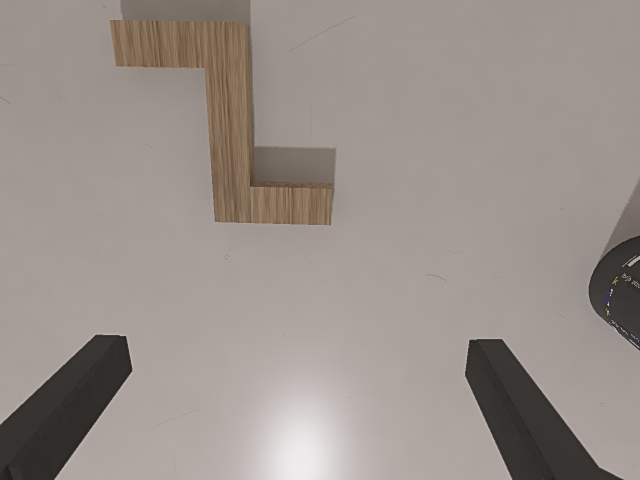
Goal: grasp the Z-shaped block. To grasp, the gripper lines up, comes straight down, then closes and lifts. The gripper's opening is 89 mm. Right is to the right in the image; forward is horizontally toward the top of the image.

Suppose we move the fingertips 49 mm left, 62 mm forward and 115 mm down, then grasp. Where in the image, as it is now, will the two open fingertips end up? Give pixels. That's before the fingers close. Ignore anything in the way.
(119, 98) and (305, 97)

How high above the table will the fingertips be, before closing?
5 mm

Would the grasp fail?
No

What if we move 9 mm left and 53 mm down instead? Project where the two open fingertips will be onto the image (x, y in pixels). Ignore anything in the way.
(169, 271) and (401, 273)

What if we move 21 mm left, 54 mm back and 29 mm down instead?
(132, 427) and (369, 431)
